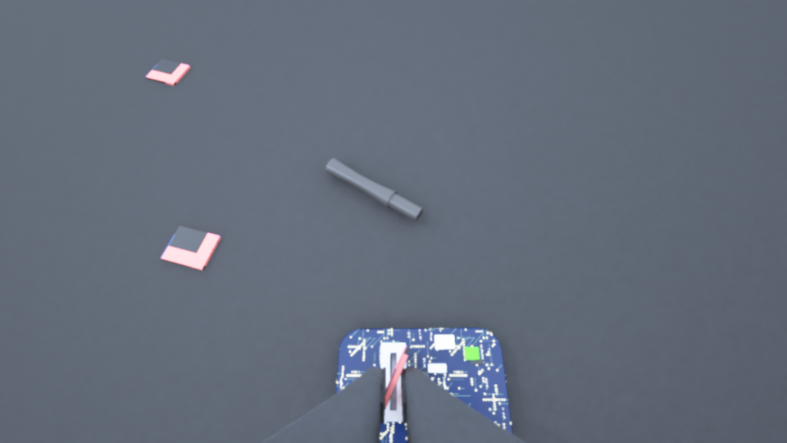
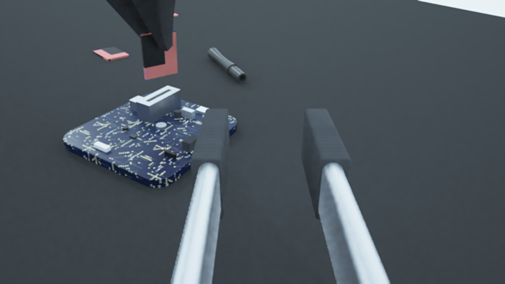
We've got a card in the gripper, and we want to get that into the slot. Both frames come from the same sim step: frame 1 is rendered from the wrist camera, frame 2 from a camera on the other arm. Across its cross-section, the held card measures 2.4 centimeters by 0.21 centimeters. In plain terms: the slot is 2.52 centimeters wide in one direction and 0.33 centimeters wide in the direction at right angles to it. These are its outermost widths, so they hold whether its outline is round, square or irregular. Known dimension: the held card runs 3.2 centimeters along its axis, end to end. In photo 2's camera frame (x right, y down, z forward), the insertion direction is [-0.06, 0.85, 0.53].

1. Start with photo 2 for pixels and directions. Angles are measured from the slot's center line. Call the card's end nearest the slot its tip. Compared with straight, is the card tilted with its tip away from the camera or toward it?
It's tilted with its tip away from the camera.
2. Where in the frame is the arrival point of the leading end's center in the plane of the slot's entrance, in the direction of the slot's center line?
(162,94)
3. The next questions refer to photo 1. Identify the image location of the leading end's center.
(394,374)
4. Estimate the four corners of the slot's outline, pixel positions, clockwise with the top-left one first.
(390,352), (396,352), (396,410), (389,410)
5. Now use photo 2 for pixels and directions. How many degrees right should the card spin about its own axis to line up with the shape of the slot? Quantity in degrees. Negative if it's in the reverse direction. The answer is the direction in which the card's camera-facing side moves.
26
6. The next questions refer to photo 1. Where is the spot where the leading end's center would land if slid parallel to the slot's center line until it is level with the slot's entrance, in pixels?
(396,375)
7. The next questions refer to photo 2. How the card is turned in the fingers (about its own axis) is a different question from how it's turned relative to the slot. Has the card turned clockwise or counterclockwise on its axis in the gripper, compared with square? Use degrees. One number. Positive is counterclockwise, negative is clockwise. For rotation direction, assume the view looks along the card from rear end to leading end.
-26
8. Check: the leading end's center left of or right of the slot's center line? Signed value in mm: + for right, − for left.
2.8
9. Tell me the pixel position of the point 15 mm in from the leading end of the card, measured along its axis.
(160,56)
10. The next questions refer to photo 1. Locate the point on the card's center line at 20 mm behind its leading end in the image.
(395,377)
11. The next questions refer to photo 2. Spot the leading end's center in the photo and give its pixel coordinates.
(161,75)
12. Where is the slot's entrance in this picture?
(159,95)
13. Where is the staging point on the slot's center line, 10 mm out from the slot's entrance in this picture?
(158,82)
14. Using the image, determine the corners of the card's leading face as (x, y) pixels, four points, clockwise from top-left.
(144,78), (176,71), (177,73), (145,80)
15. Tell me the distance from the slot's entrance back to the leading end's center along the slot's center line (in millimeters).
14.7
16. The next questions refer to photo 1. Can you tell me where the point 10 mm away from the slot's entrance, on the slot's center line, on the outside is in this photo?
(391,380)
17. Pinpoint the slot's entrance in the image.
(393,380)
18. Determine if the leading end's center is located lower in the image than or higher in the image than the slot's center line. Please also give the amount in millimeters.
2.2 mm higher
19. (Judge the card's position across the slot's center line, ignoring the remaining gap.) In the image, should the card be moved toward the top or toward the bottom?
Bottom
